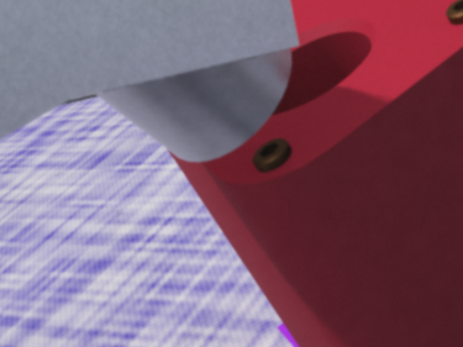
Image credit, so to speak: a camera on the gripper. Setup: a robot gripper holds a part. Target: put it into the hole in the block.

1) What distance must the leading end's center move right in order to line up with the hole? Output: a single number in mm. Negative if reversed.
9.2

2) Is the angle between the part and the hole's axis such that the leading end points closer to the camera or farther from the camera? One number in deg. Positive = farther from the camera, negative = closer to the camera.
16

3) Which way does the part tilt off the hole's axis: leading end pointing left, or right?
right

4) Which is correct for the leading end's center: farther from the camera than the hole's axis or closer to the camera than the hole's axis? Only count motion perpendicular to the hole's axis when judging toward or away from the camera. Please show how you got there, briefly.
Leading end at (225, 91), hole at (303, 65)
Gap along the axis ≈ 7.7 mm
Pushed straight in, it lands at (259, 145)
Its miss has a component of 45.6 px closer to the camera
Scale that way ≈ 3.61 px/mm
Offset = 45.6 / 3.61 = 12.6 mm
Answer: closer

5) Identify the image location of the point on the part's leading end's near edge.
(254, 134)

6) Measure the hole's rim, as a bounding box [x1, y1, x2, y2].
[241, 24, 366, 110]

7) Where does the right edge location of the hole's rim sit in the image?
(363, 29)

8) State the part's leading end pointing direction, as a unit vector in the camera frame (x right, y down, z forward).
[0.53, 0.59, 0.61]

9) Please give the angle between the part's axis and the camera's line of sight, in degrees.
54°

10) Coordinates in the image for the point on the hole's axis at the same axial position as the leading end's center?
(274, 14)
